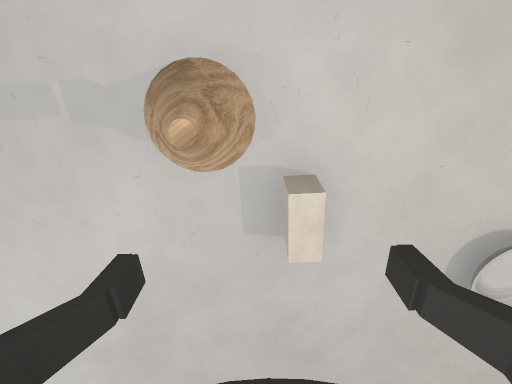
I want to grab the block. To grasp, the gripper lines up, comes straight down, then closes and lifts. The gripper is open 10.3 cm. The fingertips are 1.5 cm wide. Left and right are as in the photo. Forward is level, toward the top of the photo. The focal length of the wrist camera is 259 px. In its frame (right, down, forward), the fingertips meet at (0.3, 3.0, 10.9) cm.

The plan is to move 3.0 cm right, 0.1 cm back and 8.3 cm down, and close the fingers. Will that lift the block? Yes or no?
Yes

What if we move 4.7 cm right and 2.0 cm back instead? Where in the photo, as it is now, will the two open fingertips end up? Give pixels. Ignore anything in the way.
(252, 303) and (482, 296)

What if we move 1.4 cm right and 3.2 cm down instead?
(193, 227) and (386, 220)

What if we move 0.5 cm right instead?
(153, 267) and (398, 259)

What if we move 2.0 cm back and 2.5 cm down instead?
(167, 265) and (357, 259)

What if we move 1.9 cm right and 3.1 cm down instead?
(201, 228) and (395, 221)

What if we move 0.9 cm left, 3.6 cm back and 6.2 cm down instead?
(174, 249) and (321, 244)

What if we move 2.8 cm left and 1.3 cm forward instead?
(67, 242) and (323, 233)

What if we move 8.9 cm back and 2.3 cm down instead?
(181, 352) and (341, 347)
